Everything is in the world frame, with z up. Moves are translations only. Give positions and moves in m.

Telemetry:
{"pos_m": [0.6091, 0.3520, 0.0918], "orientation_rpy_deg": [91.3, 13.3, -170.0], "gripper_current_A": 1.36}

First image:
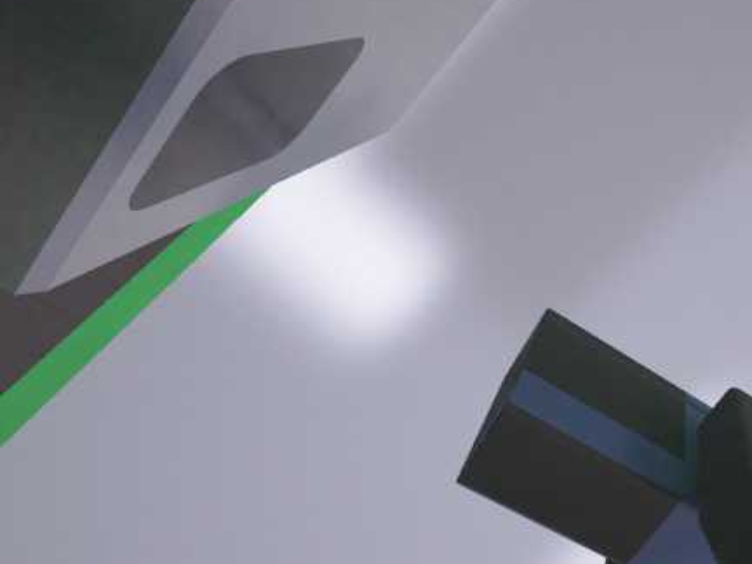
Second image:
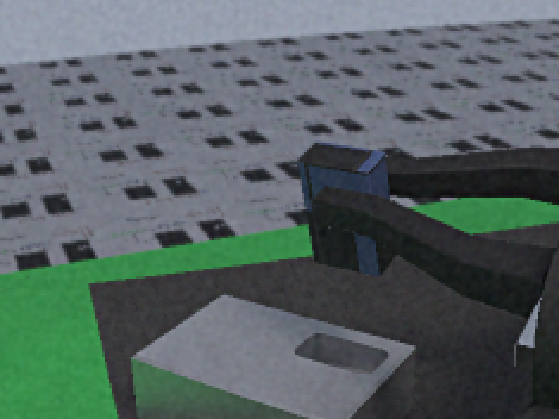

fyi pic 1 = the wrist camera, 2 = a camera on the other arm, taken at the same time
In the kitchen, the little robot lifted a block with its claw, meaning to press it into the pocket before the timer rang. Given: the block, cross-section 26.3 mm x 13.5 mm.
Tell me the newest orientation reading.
[91.3, 13.3, -170.0]

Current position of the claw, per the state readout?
[0.6091, 0.3520, 0.0918]
